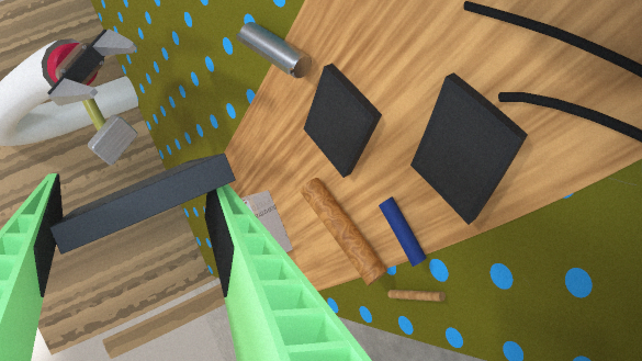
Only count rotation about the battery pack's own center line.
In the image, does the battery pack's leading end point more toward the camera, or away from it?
Away
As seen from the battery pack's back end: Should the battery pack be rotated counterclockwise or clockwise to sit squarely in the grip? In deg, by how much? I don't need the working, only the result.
Clockwise, 22.9°
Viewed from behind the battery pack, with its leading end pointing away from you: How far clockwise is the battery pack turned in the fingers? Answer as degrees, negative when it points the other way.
-22.9
